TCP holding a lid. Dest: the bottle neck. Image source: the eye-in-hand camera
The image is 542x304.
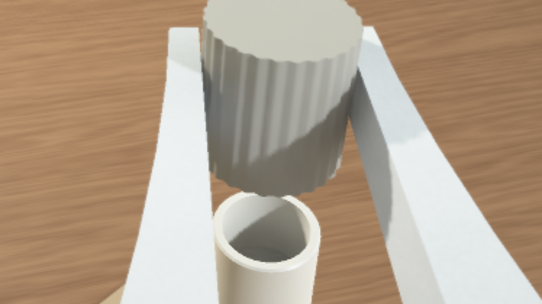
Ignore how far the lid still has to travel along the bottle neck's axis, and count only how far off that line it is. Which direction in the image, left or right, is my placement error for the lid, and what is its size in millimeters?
Left, 1.0 mm
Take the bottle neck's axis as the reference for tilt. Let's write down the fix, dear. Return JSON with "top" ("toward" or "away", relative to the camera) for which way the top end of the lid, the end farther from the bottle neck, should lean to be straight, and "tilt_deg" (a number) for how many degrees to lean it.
{"top": "toward", "tilt_deg": 2}
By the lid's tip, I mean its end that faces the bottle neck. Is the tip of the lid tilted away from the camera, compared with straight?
No
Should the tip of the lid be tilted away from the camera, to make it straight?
Yes
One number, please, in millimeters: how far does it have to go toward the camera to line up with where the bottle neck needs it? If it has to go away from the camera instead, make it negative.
-0.9 mm
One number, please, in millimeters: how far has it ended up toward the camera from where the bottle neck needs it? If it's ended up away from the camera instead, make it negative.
+0.9 mm
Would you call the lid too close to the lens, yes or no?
Yes
